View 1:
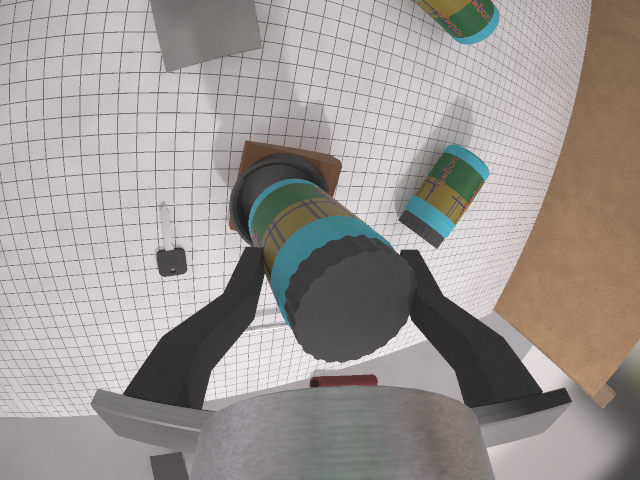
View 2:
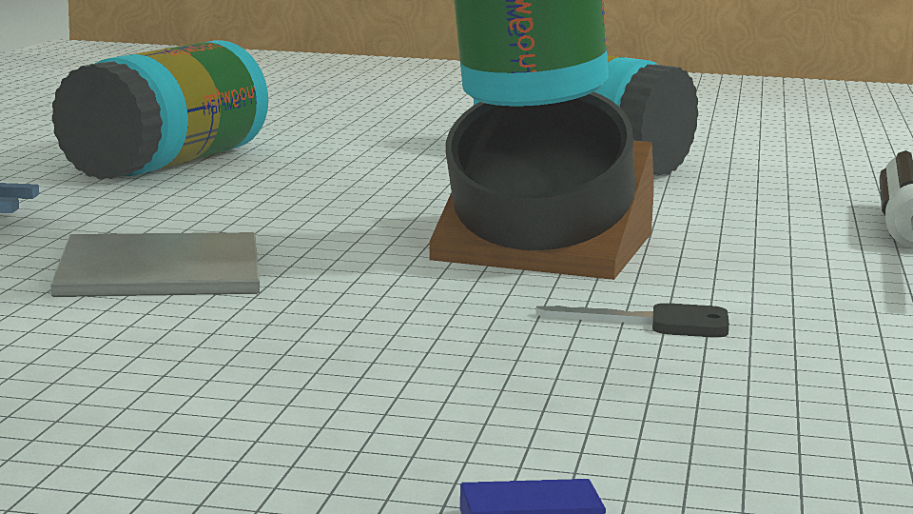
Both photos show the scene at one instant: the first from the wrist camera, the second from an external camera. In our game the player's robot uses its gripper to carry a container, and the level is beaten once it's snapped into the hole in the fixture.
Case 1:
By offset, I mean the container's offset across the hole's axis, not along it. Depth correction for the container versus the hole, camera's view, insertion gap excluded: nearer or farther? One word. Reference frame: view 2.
nearer
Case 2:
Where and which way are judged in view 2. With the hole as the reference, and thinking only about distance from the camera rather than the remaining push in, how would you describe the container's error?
Further from the camera than the target
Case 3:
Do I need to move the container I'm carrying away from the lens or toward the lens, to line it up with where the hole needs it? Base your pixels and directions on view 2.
I need to move it toward the lens.
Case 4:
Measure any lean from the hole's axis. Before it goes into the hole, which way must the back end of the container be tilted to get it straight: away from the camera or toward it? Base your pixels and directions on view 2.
The back end must be tilted 20° toward the camera.
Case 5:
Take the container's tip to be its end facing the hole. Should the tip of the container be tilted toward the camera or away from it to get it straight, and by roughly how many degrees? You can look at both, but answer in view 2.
Away from the camera, 20°
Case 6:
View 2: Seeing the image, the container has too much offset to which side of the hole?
The right
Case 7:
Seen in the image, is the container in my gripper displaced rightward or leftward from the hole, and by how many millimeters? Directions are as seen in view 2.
Rightward, 1 mm
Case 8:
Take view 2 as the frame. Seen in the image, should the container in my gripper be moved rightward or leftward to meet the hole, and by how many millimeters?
Leftward, 1 mm
